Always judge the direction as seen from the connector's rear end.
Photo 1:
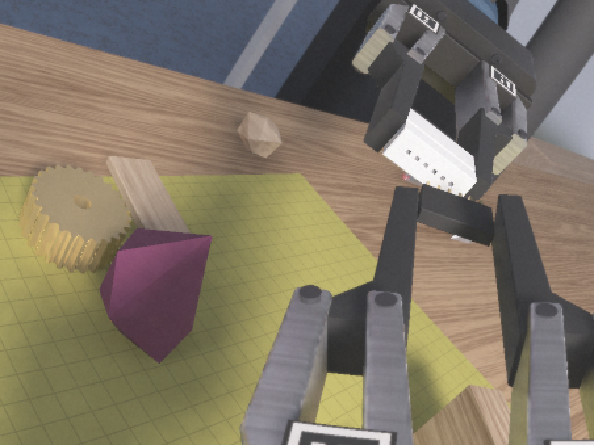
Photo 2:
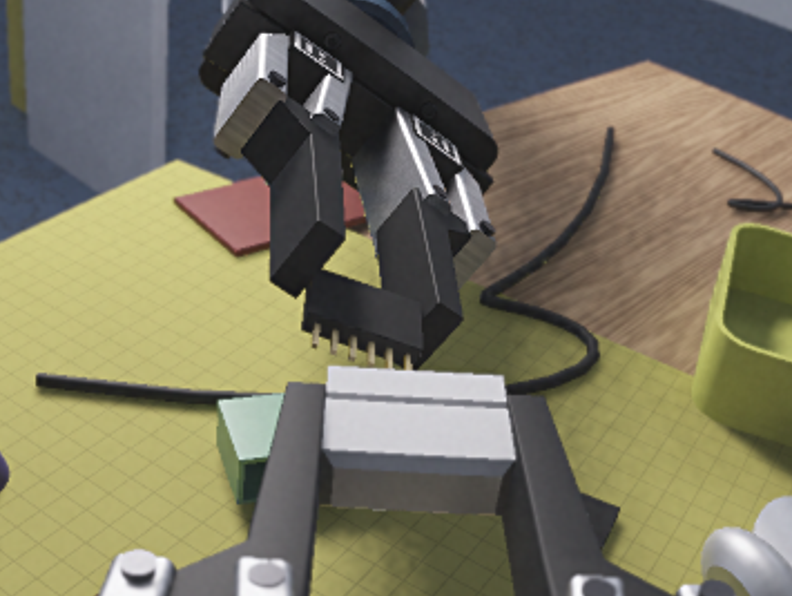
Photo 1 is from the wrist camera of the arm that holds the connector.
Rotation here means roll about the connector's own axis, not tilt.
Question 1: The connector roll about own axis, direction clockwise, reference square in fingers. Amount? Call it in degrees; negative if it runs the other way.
16
